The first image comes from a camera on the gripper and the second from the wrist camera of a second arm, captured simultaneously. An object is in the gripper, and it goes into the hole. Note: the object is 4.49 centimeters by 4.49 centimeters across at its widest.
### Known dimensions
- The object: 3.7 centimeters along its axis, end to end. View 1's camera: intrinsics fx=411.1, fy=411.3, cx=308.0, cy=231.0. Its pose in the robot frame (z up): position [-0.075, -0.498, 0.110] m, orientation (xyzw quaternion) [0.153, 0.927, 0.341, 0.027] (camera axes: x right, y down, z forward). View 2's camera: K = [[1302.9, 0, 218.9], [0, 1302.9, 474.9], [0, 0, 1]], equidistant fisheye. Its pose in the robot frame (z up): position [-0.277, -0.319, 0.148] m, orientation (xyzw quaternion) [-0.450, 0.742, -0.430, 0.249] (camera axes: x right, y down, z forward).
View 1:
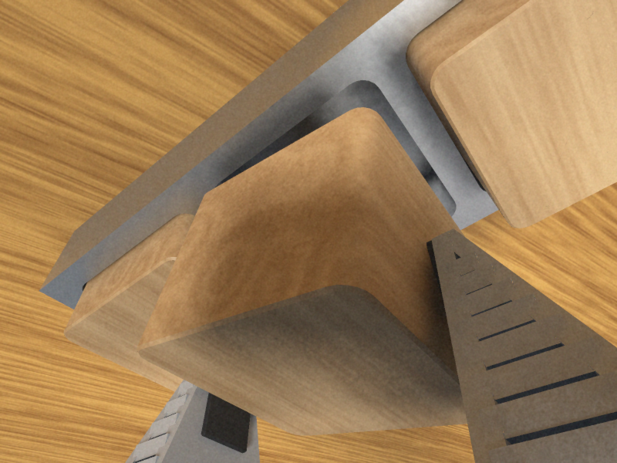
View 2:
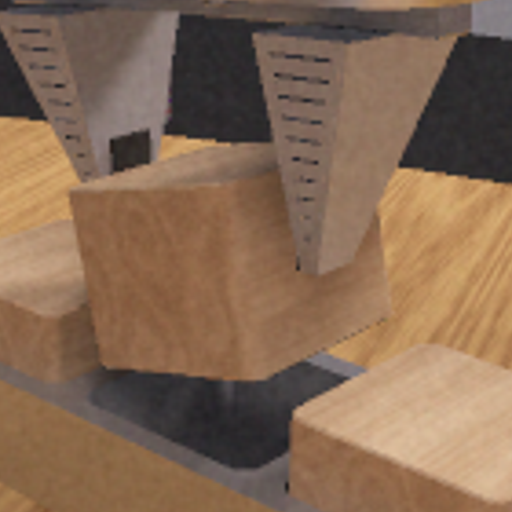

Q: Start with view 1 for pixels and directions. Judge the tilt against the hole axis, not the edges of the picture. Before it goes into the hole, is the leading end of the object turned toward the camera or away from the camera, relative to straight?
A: toward

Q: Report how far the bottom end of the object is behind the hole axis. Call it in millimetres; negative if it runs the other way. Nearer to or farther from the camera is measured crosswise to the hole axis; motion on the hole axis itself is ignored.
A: -3.1

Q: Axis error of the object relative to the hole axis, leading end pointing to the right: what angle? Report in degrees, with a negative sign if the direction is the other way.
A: 13

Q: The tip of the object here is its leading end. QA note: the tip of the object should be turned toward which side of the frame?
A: Left
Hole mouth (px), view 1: (338, 202)
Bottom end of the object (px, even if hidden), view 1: (336, 223)
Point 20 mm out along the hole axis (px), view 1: (349, 258)
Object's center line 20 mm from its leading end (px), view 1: (326, 299)
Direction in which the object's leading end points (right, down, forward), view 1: [0.14, -0.74, 0.65]
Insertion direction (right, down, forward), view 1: [-0.05, -0.64, 0.77]
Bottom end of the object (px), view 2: (247, 339)
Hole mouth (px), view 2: (235, 395)
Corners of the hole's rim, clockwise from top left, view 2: (76, 397), (225, 330), (391, 394), (246, 475)
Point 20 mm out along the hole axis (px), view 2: (237, 306)
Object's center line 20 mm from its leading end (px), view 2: (231, 244)
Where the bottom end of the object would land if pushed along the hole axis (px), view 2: (246, 390)
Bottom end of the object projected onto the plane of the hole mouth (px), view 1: (331, 194)

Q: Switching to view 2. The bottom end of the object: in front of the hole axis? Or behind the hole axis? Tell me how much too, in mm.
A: 2.6 mm behind

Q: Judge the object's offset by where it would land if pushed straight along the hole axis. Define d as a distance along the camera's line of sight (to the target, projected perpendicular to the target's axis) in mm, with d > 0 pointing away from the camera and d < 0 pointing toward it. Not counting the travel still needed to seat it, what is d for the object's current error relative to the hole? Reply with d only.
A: 2.6

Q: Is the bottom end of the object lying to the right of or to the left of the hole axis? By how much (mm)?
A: 2.3 mm right
